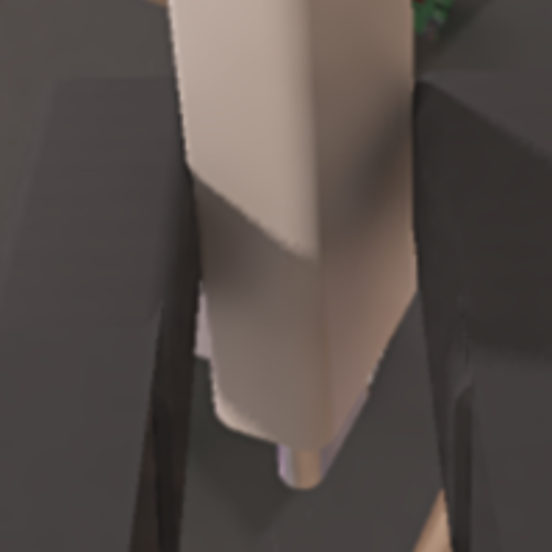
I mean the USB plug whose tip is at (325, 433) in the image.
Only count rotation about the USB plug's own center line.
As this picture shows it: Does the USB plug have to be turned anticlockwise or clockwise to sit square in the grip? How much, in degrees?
25 deg anticlockwise

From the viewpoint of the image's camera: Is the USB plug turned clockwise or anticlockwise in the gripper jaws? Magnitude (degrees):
25 deg clockwise

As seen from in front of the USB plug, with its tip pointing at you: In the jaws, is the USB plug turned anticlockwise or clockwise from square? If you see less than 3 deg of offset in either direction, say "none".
anticlockwise
